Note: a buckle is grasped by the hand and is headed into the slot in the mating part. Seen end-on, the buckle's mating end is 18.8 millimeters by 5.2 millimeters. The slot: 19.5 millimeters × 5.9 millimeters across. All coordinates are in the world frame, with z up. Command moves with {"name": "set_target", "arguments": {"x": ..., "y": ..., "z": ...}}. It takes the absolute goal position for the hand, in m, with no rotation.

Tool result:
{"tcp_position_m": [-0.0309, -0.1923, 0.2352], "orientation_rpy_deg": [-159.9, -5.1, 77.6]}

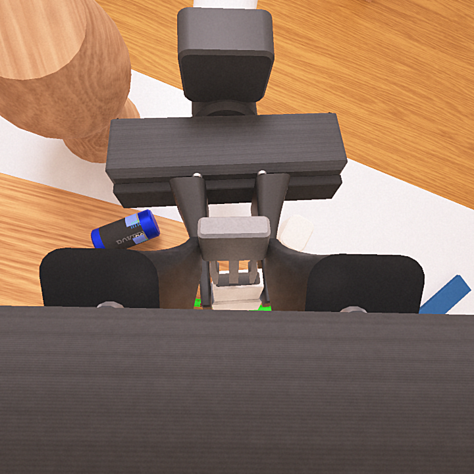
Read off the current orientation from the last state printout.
[-159.9, -5.1, 77.6]
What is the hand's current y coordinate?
-0.1923
